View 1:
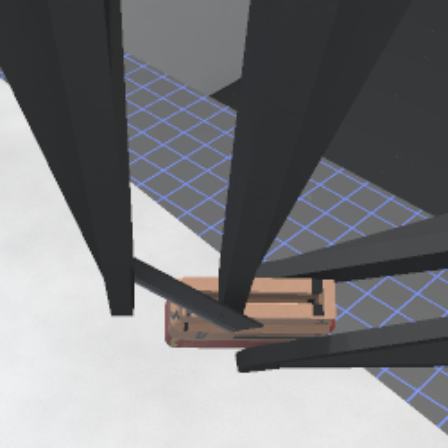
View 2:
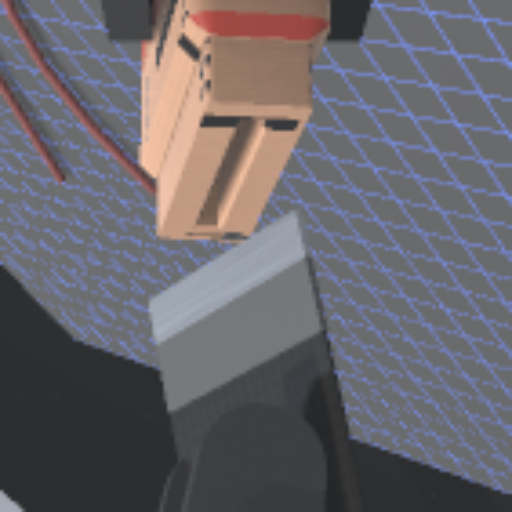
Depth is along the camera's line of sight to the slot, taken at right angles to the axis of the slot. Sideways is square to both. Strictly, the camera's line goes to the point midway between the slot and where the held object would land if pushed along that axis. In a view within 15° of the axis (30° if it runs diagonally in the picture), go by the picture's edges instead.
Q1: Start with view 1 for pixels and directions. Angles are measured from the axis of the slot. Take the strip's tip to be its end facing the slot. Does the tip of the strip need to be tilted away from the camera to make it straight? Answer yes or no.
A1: no

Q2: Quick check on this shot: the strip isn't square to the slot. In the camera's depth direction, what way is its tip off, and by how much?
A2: Away from the camera, 9°

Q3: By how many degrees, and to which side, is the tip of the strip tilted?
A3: 5° to the left

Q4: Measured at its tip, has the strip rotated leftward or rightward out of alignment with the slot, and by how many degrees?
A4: Leftward, 5°

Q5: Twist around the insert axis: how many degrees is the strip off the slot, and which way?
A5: 26°, clockwise

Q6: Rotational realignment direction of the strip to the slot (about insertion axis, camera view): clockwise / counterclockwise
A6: counterclockwise

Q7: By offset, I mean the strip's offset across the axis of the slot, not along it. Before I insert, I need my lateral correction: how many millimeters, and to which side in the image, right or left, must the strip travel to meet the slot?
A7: 12.3 mm, right

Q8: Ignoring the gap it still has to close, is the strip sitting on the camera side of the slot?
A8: Yes

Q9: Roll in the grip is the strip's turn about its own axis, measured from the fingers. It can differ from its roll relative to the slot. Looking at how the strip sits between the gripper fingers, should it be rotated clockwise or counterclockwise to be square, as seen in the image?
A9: Counterclockwise

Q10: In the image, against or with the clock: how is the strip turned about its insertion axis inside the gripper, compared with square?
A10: with the clock

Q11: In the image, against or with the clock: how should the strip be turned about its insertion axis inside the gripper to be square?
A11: against the clock
